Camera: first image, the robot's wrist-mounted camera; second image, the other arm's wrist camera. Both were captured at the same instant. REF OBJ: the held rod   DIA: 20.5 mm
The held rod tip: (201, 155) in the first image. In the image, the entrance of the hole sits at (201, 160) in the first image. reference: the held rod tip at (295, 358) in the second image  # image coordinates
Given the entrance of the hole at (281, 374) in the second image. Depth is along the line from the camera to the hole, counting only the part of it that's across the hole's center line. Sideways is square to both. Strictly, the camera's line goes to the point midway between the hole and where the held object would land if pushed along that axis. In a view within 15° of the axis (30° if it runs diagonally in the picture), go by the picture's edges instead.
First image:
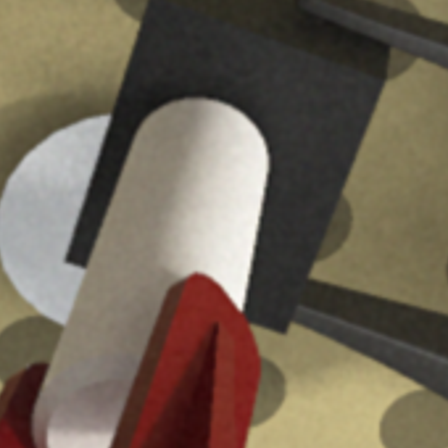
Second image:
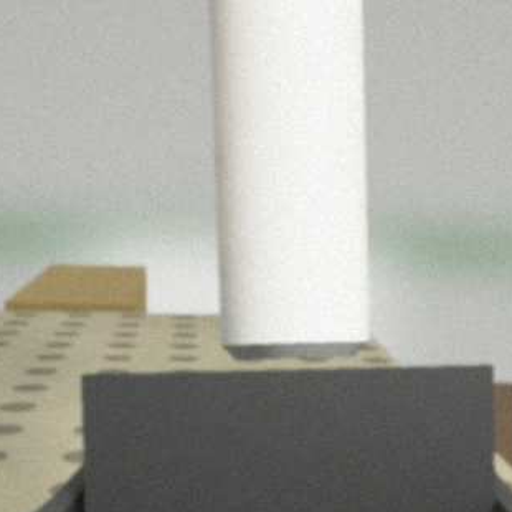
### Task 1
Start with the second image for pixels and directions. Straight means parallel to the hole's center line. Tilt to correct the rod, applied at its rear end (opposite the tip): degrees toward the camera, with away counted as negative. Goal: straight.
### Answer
-2°

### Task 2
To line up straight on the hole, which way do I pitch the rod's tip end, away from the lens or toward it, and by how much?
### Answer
Toward the lens, 2°

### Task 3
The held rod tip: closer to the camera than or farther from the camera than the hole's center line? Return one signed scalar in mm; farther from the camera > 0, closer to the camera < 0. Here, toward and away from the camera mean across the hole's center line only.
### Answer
0

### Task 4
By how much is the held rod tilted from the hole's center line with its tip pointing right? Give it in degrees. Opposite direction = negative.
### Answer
0

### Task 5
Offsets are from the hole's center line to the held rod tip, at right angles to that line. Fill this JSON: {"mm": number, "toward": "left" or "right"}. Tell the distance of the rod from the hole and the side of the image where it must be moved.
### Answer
{"mm": 2, "toward": "left"}

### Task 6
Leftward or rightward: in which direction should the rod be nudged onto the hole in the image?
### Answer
Leftward
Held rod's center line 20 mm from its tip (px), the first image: (185, 213)
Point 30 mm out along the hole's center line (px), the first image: (168, 247)
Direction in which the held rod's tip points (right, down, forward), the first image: [-0.05, -0.44, 0.90]
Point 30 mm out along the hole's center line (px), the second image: (275, 155)
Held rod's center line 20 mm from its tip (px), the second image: (290, 211)
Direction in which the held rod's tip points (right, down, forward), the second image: [0.03, 1.00, 0.09]
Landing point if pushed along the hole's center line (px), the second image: (295, 374)
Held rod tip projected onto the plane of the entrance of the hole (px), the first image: (203, 149)
